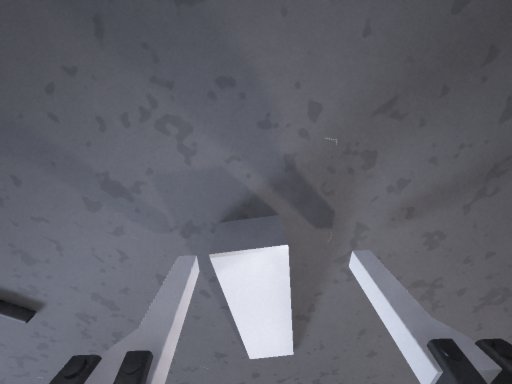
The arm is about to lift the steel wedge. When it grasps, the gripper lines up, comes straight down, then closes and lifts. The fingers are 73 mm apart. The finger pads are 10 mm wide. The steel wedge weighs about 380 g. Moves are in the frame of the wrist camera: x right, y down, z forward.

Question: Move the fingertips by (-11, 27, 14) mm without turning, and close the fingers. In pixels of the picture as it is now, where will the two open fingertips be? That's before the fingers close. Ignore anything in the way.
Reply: (185, 304) and (317, 299)

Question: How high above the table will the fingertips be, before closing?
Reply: 11 mm

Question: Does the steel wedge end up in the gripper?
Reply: Yes.
